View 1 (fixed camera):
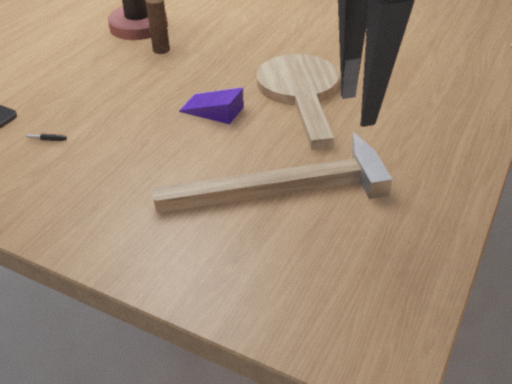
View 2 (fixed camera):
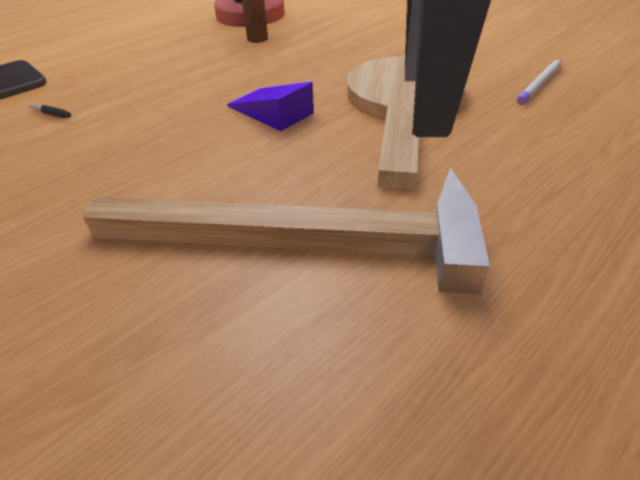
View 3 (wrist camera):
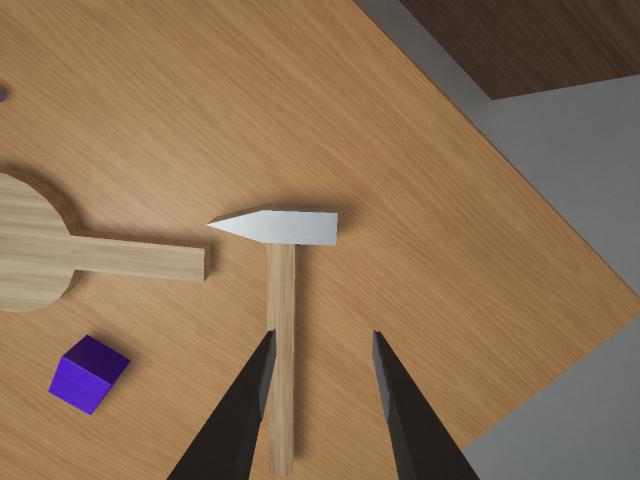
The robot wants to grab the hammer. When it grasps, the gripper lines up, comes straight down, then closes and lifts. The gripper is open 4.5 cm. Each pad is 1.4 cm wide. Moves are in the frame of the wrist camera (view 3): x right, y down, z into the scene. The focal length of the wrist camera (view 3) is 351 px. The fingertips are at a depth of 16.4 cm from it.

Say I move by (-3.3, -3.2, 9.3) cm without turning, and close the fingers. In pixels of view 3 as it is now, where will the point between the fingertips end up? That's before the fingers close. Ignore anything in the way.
(277, 261)

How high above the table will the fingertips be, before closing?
0.8 cm

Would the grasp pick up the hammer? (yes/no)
yes
